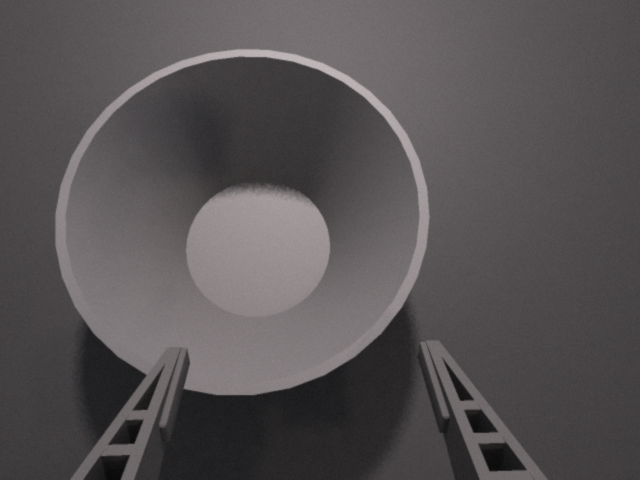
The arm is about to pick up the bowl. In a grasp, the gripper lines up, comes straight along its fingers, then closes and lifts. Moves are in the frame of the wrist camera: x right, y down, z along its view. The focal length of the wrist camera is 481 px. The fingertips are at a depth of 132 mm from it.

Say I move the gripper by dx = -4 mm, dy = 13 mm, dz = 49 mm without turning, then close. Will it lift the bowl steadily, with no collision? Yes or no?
No

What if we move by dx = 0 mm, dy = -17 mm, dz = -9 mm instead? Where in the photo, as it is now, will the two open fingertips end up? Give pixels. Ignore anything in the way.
(178, 298) and (425, 293)

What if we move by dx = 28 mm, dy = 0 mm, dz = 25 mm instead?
(296, 336) and (488, 331)

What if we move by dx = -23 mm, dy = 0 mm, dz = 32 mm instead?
(146, 332) and (332, 327)

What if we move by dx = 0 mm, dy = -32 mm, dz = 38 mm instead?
(218, 237) and (396, 234)
